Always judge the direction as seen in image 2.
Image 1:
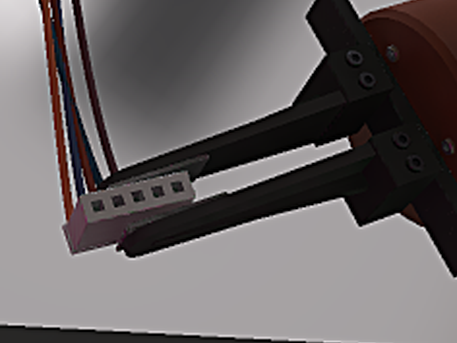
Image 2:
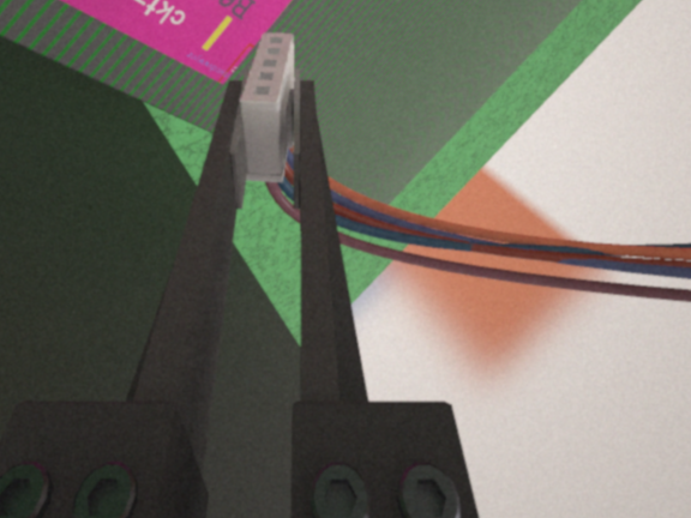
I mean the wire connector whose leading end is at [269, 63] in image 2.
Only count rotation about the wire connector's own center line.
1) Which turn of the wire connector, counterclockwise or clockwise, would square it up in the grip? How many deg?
5° counterclockwise
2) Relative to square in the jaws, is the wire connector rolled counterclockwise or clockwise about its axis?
clockwise
